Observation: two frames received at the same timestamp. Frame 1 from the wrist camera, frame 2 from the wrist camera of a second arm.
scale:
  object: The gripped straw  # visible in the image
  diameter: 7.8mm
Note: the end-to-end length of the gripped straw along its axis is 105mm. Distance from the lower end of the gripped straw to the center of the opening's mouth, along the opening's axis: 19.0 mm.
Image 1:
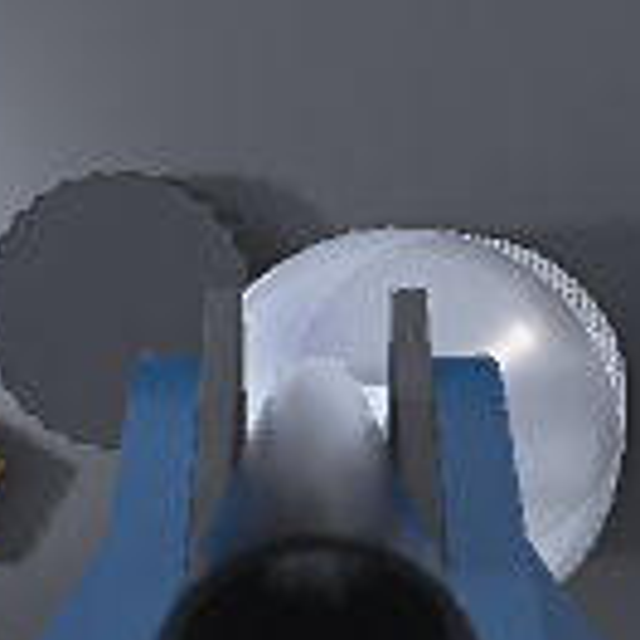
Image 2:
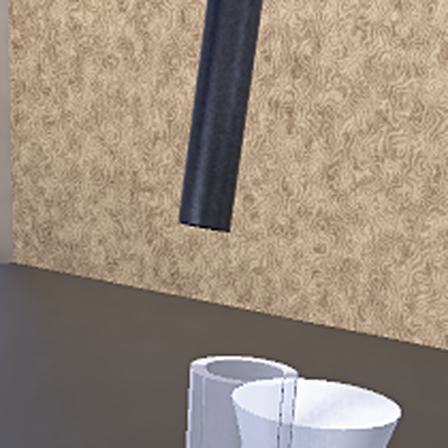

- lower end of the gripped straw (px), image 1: (316, 403)
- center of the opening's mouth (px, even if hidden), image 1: (328, 491)
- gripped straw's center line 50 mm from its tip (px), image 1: (316, 464)
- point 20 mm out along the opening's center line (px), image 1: (285, 521)
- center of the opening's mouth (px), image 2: (244, 370)
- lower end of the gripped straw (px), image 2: (203, 227)
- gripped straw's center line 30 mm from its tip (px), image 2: (234, 7)
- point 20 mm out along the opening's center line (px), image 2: (254, 230)
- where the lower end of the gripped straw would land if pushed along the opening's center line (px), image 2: (197, 354)
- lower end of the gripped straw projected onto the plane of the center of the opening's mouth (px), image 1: (354, 388)

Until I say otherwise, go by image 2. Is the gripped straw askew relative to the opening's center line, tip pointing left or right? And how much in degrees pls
left, 5°

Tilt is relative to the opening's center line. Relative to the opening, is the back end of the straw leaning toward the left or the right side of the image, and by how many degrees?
Toward the right side, 5 degrees

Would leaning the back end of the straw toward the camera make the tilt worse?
No

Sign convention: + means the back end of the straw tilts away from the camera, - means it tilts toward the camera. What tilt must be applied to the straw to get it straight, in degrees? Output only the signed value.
-9

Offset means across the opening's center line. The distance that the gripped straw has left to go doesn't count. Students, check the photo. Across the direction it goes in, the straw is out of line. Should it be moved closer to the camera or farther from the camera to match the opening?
Closer

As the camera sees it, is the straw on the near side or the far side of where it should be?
the far side

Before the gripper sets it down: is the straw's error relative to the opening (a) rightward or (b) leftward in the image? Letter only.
b

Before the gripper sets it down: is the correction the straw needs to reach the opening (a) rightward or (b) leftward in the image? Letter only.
a
